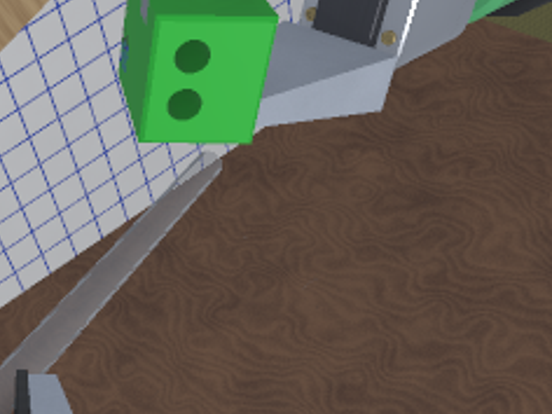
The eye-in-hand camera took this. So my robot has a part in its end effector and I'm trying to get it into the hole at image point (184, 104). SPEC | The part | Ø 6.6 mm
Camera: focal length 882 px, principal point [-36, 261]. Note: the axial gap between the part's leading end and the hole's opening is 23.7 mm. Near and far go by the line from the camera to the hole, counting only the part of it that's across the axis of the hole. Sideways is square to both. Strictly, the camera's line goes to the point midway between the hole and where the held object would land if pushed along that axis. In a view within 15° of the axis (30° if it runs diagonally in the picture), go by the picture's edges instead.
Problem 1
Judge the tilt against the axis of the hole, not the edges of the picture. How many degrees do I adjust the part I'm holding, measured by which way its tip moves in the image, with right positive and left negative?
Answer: -28°
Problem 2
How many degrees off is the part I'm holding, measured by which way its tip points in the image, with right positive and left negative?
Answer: 28°
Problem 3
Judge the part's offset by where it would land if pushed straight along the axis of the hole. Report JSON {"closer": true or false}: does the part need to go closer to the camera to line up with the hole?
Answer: {"closer": true}
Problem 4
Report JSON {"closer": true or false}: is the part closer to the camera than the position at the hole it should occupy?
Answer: {"closer": false}
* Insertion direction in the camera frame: [0.02, -0.58, 0.81]
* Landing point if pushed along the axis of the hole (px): [191, 120]
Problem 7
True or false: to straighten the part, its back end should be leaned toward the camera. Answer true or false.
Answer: false
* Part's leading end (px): [209, 163]
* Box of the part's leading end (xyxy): [196, 151, 222, 175]
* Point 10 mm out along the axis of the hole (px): [191, 122]
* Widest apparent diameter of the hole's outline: 36 px
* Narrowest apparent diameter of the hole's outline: 30 px
